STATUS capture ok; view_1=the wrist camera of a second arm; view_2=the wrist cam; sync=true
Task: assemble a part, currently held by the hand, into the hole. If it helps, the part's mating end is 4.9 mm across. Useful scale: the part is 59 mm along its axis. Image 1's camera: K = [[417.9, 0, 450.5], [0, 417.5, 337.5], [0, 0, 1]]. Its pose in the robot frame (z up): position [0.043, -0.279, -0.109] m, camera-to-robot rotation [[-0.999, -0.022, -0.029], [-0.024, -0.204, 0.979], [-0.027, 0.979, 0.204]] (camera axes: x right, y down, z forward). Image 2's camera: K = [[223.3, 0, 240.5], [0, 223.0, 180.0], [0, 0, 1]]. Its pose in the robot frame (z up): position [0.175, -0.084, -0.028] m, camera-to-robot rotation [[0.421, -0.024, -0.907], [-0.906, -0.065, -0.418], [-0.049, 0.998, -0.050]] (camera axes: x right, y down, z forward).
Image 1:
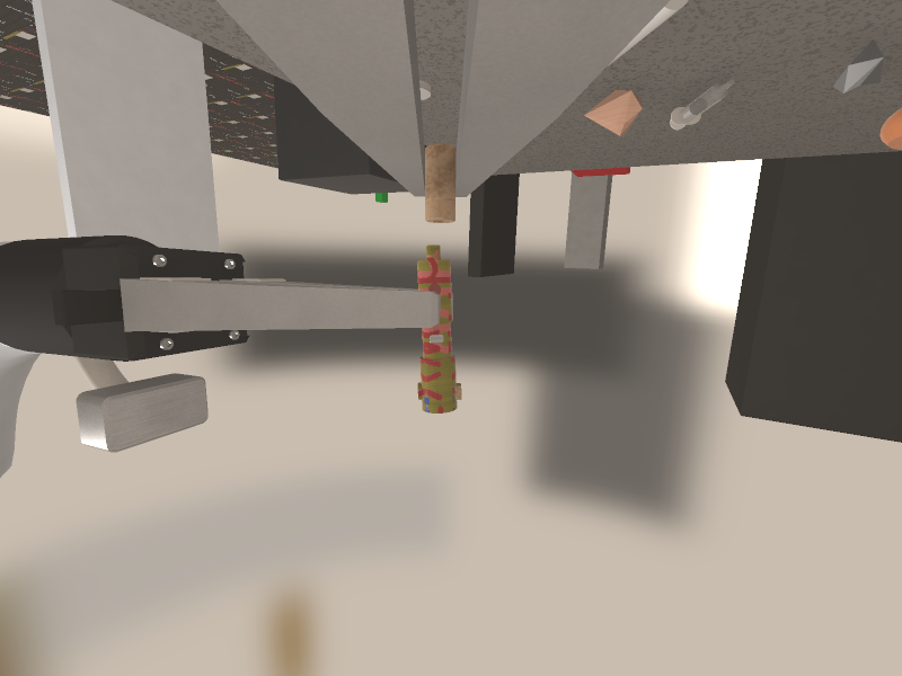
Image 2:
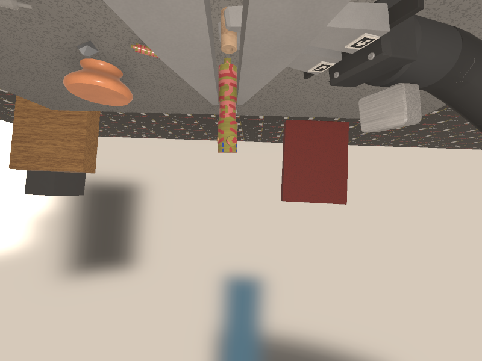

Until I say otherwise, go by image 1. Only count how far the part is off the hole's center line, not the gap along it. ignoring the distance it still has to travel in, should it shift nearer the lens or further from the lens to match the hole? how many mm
nearer the lens, 2.0 mm

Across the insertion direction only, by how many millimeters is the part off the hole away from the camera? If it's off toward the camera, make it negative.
+2.0 mm

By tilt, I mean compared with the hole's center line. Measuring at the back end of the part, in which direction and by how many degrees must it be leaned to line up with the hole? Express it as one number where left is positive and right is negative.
+2°

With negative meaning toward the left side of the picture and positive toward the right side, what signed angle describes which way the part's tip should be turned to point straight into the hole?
+2°

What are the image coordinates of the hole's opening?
(440, 221)

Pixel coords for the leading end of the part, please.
(433, 245)

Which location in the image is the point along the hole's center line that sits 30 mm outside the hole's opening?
(440, 308)

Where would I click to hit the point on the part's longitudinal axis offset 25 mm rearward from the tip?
(436, 316)

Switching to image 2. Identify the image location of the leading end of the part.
(227, 59)

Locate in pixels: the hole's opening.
(228, 49)

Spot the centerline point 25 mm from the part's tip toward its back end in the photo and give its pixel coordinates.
(227, 99)

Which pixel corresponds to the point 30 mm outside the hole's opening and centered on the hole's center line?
(229, 96)

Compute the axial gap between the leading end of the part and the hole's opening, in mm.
8.0

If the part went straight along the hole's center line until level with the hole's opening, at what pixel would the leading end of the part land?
(227, 46)

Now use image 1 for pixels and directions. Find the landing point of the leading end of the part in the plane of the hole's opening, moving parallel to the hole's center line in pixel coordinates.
(433, 221)
